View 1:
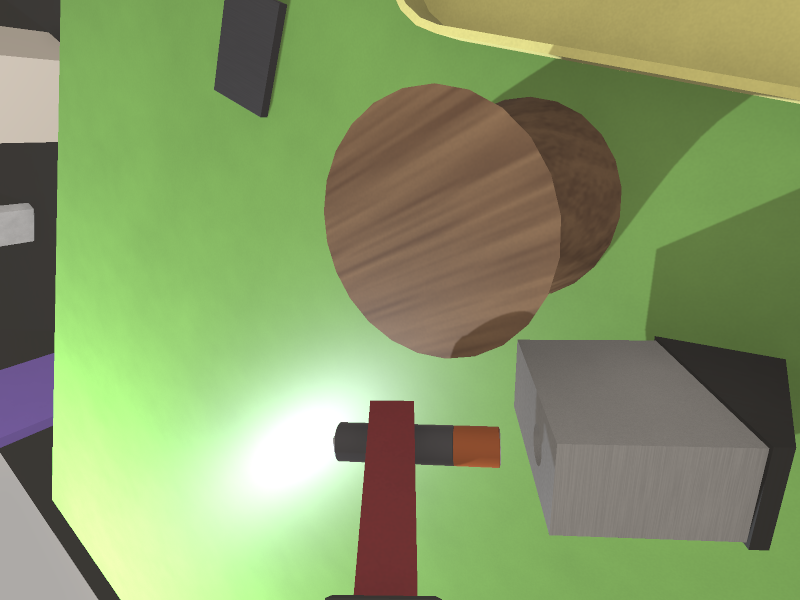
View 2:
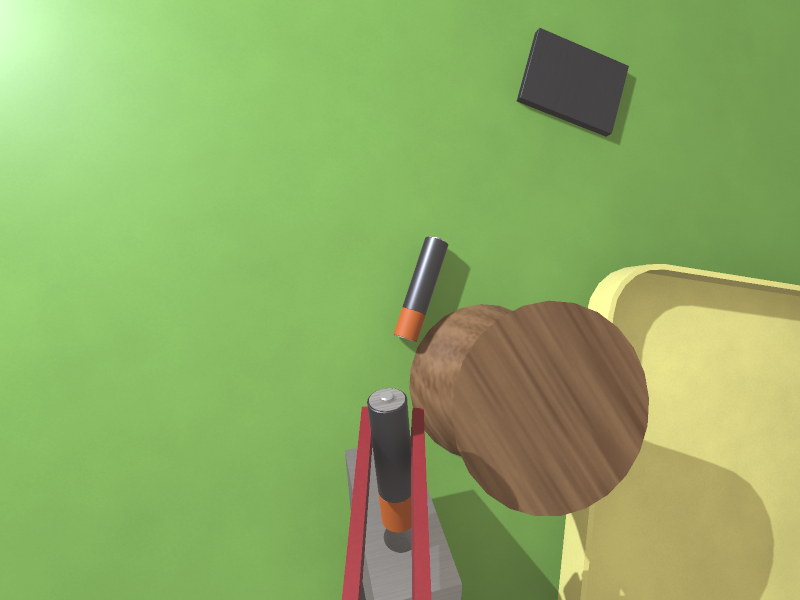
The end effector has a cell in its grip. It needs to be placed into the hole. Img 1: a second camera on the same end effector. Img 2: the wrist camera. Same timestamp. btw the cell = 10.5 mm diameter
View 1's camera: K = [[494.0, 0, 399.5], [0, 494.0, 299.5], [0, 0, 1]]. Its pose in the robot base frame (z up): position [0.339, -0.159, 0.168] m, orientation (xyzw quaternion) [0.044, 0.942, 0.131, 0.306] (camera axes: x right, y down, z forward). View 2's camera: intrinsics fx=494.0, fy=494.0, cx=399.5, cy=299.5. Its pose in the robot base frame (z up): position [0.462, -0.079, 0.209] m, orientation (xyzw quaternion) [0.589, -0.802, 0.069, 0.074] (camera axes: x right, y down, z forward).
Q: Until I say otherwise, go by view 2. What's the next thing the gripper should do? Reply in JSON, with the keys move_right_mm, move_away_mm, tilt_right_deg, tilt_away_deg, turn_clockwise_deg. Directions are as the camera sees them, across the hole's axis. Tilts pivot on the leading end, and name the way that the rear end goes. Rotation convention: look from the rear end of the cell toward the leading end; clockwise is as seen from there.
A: {"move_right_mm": 0.5, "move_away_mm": 0.8, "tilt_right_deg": 3, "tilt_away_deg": -4, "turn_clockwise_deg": 0}
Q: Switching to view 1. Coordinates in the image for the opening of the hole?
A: (537, 444)
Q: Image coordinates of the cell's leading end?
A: (500, 447)
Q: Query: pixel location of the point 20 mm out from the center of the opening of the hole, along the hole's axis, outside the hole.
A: (460, 442)
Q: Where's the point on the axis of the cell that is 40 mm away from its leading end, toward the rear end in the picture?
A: (352, 441)
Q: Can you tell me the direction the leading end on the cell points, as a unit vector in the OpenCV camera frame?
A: [0.99, -0.01, -0.16]
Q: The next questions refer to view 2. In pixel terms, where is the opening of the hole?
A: (401, 536)
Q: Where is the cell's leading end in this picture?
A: (399, 518)
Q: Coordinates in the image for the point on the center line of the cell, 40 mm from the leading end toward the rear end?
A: (388, 411)
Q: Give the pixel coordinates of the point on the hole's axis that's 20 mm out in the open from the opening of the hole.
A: (400, 492)
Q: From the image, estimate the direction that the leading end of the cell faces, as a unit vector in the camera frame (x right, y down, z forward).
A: [0.07, 0.90, 0.44]
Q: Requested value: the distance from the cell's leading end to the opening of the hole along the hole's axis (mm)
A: 9.7 mm
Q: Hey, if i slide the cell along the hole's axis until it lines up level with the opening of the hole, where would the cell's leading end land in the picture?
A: (399, 538)
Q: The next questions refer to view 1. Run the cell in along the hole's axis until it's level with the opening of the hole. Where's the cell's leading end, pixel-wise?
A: (537, 447)
